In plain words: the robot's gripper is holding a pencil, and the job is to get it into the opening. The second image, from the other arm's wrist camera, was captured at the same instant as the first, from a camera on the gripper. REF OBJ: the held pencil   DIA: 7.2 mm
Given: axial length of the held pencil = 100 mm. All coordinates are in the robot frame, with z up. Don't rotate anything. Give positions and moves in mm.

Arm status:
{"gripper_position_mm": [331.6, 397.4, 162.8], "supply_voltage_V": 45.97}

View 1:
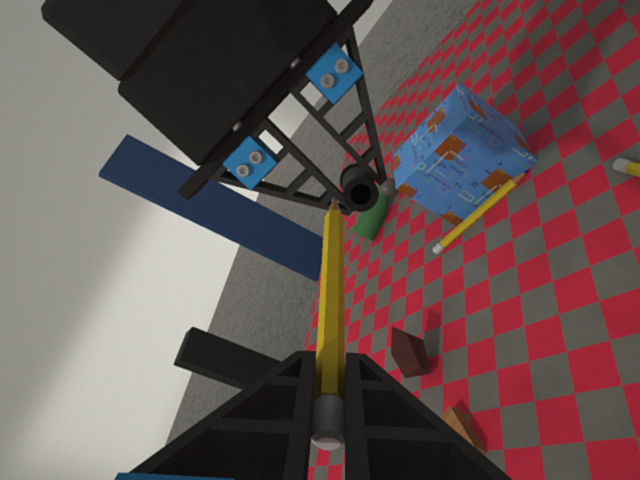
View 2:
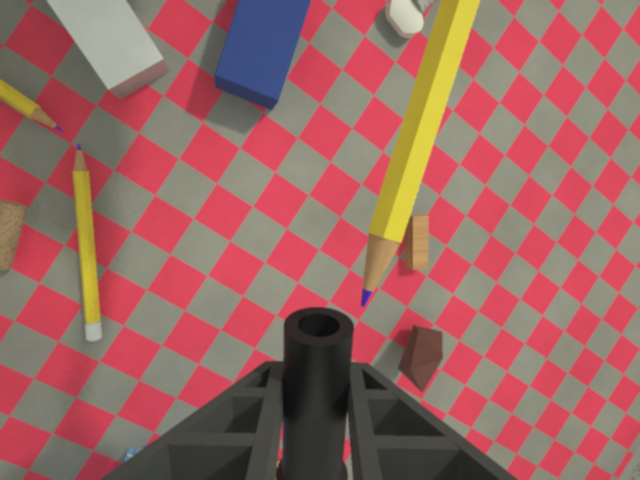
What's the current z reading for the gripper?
162.8 mm
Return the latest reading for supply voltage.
45.97 V
